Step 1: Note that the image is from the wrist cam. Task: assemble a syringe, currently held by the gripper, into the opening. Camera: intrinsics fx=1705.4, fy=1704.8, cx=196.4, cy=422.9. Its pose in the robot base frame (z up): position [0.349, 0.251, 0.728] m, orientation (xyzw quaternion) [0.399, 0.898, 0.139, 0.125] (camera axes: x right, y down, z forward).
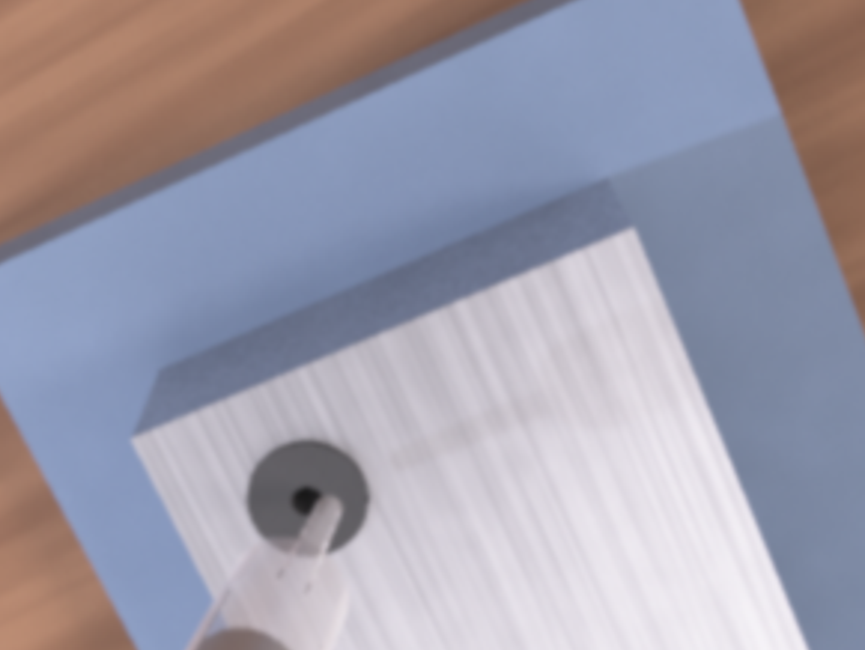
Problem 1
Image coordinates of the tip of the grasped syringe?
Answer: (329, 507)

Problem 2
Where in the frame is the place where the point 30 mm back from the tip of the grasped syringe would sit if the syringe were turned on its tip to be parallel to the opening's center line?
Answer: (317, 624)

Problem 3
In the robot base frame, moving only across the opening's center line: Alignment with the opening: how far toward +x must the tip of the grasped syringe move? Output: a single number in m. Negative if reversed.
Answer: 0.004

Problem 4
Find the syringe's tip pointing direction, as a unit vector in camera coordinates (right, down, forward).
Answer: [0.24, -0.31, 0.92]

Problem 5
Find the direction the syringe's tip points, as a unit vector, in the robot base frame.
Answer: [-0.07, 0.12, -0.99]

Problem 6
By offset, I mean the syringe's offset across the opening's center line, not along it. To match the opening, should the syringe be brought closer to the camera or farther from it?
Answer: Farther

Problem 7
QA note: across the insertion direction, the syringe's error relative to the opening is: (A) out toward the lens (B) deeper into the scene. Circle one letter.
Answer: A

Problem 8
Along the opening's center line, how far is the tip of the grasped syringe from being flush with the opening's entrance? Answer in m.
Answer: 0.007 m

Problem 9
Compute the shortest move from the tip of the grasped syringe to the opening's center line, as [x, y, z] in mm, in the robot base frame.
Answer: [3.6, -0.8, 0.0]

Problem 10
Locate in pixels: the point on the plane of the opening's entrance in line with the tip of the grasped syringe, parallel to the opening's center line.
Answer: (331, 485)

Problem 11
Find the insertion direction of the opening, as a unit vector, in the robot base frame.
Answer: [0.00, 0.00, -1.00]

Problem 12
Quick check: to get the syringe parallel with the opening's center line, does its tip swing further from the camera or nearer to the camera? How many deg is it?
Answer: nearer, 1°

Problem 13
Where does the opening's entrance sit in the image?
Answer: (307, 501)

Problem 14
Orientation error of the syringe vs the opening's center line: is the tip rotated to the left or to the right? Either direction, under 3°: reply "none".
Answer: right

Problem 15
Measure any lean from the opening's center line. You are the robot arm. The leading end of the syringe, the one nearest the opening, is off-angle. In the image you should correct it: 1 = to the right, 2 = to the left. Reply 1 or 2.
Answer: 2

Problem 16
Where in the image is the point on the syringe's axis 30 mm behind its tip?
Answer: (278, 614)

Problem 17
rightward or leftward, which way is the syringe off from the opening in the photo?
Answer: rightward
